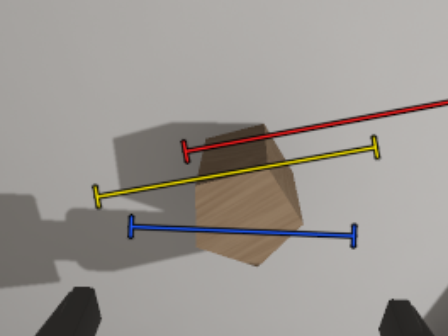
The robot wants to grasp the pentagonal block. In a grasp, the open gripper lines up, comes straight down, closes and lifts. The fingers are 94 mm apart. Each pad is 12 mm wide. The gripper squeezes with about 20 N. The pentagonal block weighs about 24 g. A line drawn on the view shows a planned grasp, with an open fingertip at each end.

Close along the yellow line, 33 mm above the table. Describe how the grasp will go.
It's held firmly, and lifts cleanly.
